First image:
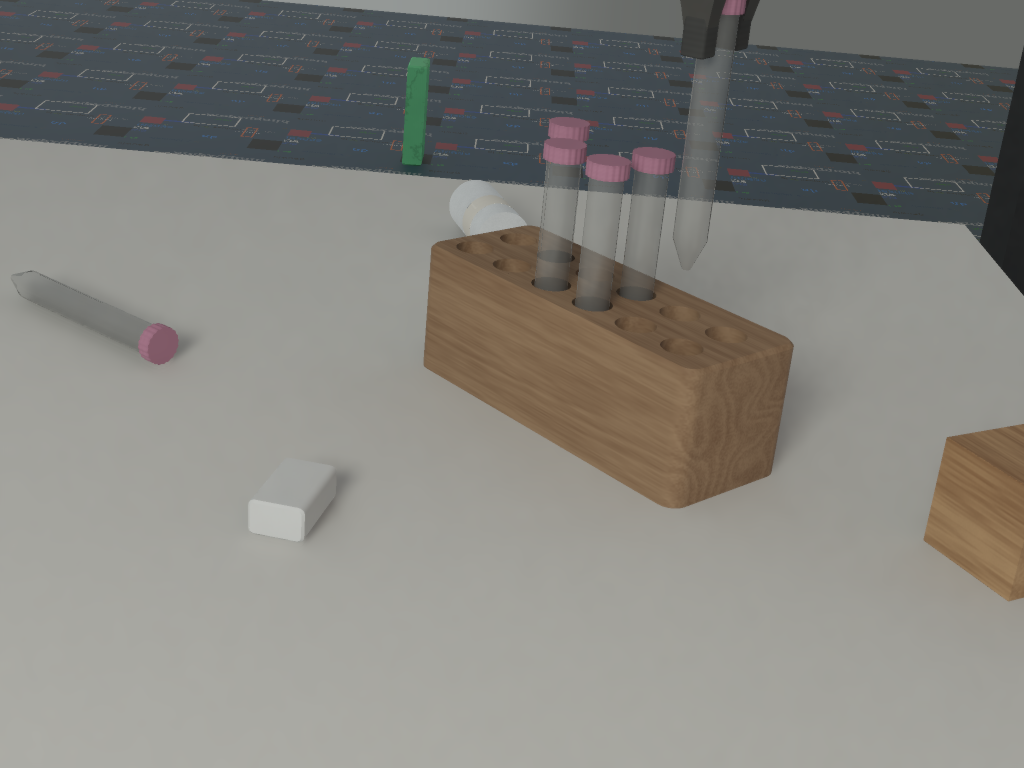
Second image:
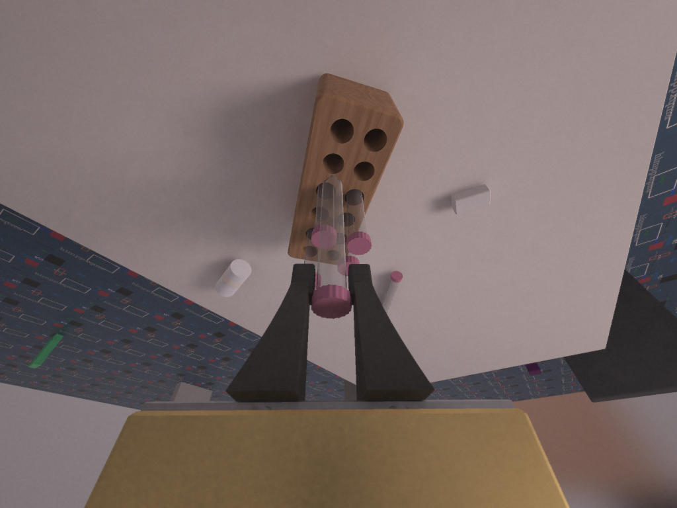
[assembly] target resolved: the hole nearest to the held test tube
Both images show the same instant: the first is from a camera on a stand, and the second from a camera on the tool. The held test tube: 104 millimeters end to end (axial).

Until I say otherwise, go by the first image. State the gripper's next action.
It's lined up and straight, so push it straight in.

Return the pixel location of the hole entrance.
(679, 313)

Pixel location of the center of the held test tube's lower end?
(685, 268)

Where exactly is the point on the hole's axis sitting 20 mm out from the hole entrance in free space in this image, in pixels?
(686, 264)

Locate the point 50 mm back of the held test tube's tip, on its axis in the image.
(703, 141)

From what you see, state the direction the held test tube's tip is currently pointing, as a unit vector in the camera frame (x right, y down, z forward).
[-0.08, 0.91, 0.40]

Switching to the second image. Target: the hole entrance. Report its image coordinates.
(333, 164)

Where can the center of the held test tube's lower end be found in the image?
(332, 177)

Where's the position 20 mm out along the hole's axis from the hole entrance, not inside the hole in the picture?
(333, 177)

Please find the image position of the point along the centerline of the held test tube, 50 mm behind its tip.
(332, 223)

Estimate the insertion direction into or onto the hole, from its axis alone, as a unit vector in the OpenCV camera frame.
[-0.01, -0.71, 0.70]

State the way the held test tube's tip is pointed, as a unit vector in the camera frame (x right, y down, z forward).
[-0.01, -0.72, 0.70]

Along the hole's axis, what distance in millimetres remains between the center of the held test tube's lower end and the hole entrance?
18.1 mm

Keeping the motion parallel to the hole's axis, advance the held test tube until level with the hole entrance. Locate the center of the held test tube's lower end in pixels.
(332, 164)

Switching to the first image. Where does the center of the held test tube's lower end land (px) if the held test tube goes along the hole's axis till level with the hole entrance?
(679, 312)
